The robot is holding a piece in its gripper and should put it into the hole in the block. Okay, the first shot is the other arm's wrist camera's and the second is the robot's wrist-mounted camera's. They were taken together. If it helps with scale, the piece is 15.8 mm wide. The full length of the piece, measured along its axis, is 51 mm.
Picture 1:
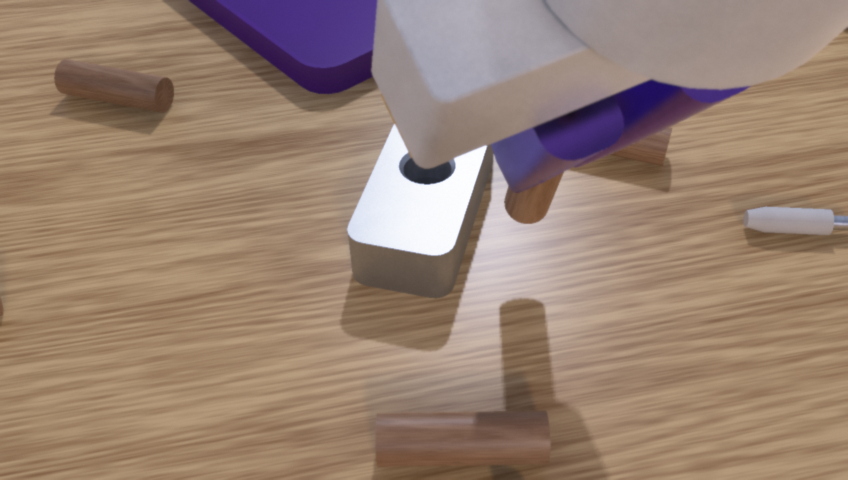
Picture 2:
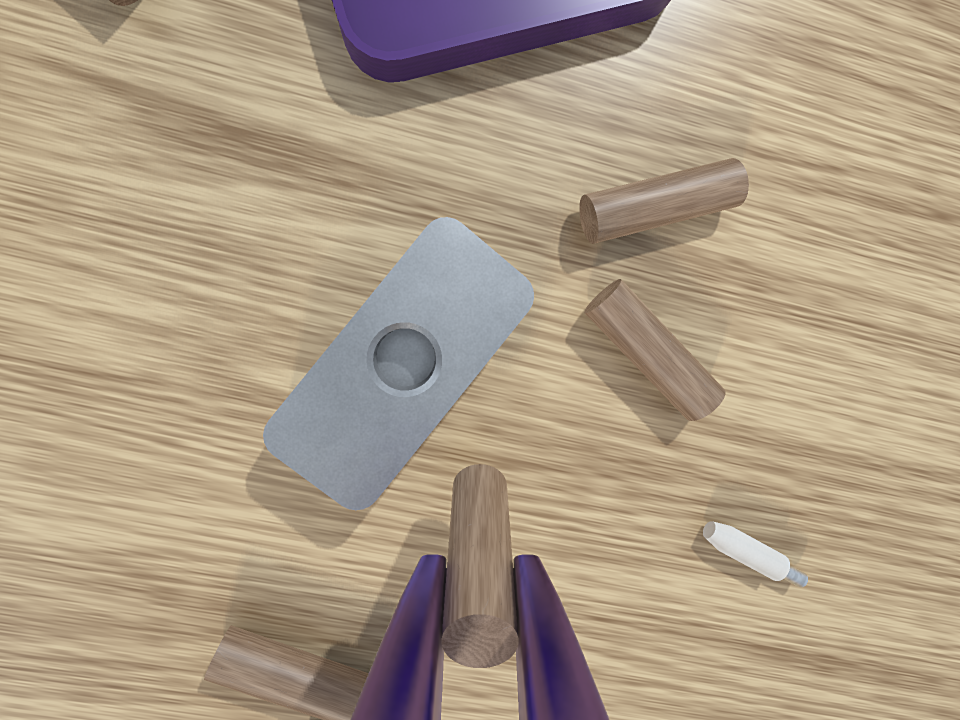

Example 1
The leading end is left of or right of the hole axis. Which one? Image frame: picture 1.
Right
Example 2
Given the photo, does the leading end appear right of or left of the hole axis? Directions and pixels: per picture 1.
Right
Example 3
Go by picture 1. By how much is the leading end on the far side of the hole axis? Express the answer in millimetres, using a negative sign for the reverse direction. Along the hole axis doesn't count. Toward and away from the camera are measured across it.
-22.3
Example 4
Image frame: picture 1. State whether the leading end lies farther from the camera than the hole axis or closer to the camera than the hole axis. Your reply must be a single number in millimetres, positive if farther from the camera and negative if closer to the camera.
-22.3
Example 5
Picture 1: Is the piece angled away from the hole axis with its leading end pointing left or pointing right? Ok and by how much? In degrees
Left, 4°
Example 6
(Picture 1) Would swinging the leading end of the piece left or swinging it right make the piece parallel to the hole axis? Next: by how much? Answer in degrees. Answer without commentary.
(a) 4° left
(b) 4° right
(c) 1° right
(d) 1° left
b
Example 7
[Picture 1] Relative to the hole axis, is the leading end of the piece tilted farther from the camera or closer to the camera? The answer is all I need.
Farther
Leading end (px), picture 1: (526, 203)
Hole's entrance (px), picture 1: (427, 165)
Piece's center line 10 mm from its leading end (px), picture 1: (530, 191)
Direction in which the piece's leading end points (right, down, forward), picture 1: [-0.03, 0.38, 0.92]
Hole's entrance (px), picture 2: (404, 359)
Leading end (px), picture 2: (480, 486)
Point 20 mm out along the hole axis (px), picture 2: (402, 364)
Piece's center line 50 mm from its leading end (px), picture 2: (480, 638)
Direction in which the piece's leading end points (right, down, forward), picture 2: [0.00, -0.41, 0.91]
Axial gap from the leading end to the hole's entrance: 3.1 mm
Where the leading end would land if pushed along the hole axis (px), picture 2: (478, 483)
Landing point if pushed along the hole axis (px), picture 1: (525, 209)
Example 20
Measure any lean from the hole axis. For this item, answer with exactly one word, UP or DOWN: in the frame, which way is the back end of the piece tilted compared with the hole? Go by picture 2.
DOWN
